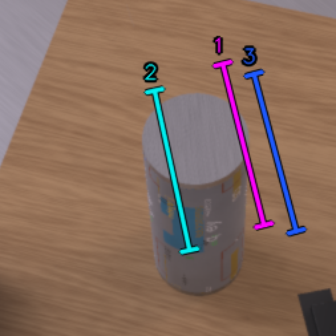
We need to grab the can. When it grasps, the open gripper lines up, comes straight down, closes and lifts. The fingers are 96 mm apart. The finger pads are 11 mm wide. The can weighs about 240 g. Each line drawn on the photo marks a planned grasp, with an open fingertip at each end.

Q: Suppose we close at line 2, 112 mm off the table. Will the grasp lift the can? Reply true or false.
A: true
